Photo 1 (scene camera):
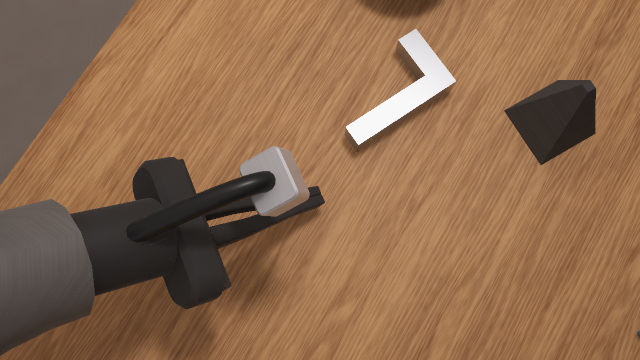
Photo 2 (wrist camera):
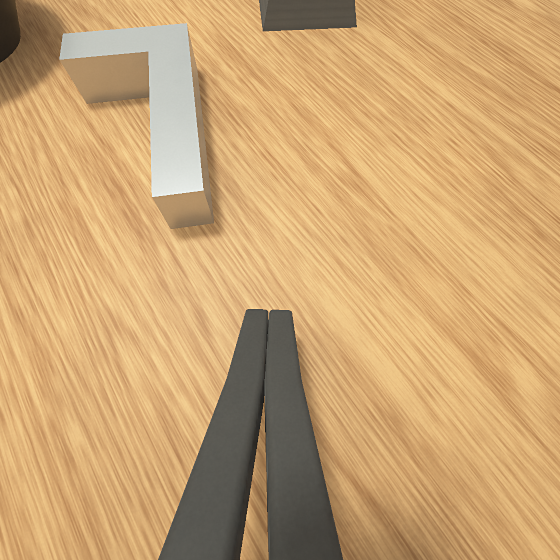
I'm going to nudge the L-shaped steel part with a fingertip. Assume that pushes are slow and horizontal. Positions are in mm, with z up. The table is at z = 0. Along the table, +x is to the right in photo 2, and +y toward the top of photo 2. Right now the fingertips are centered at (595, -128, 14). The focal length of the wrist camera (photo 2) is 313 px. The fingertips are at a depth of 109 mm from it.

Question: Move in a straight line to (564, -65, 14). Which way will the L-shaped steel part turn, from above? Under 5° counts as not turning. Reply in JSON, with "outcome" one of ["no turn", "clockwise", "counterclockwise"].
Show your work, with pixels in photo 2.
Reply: The push goes from (268, 323) to (196, 177).
In photo 2, it goes mostly up.
The center of mass is at (160, 103). Projected to the push's height, it's at (158, 98).
The push's line passes through the center of mass.
Pushing up, through the center of mass, slides it with almost no turn.
Answer: {"outcome": "no turn"}
